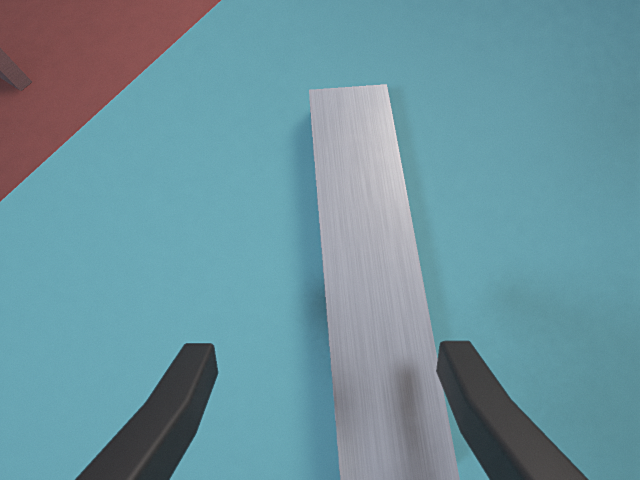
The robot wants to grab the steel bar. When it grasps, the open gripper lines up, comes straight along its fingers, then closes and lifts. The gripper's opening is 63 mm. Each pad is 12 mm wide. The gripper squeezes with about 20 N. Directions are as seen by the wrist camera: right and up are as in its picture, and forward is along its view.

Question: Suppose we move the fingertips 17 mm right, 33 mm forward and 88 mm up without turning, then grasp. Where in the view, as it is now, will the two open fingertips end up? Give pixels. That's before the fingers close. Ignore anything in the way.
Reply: (285, 95) and (455, 91)

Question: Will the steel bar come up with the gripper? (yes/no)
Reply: no

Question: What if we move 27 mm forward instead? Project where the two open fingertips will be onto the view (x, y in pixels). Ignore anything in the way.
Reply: (237, 335) and (414, 334)

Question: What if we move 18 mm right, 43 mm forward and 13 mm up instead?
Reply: (289, 293) and (447, 291)

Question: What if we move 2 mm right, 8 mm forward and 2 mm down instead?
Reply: (228, 358) and (434, 356)
